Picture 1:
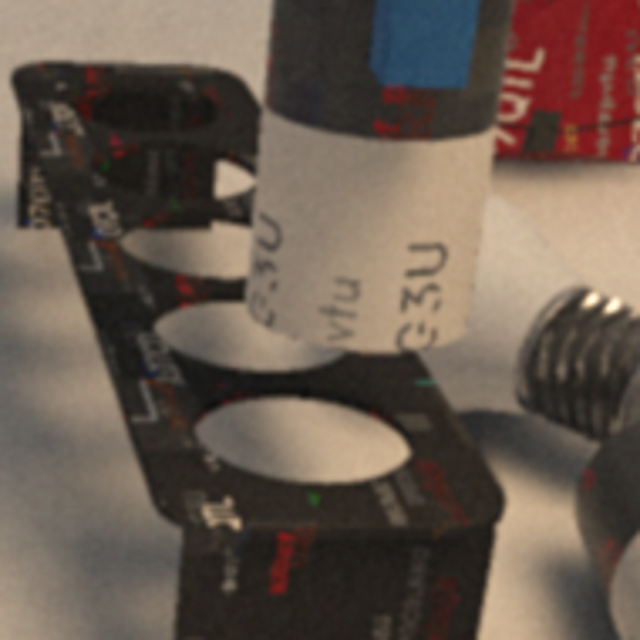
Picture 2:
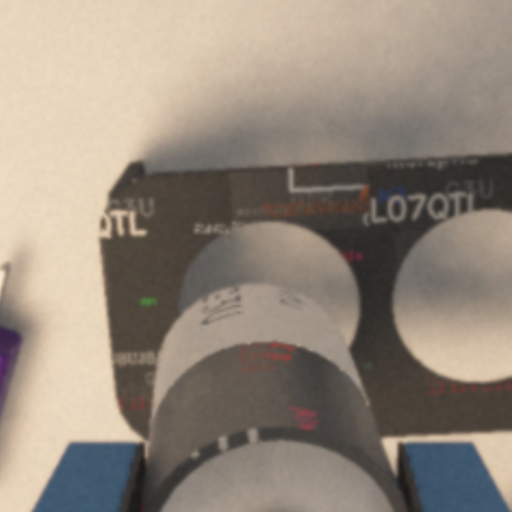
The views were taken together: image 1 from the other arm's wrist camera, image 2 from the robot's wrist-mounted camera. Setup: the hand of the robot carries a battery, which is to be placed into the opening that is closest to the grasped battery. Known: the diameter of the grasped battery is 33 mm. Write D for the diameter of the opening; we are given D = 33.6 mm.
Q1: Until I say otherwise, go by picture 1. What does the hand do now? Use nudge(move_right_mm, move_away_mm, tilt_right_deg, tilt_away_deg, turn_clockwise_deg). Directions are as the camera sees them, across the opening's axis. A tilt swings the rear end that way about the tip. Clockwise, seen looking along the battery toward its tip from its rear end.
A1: nudge(-5.7, 1.2, 1, -3, 0)
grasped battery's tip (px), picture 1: (356, 315)
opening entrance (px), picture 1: (303, 432)
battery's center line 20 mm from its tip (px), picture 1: (371, 180)
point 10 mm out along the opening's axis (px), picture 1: (310, 372)
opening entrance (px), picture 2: (269, 311)
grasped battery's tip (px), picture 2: (254, 377)
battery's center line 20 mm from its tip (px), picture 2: (260, 423)
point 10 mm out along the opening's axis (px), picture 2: (269, 328)
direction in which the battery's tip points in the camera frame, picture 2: [-0.06, -0.31, 0.95]
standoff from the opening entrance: 20 mm
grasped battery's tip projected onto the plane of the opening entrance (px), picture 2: (256, 338)
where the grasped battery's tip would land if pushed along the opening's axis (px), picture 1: (339, 440)
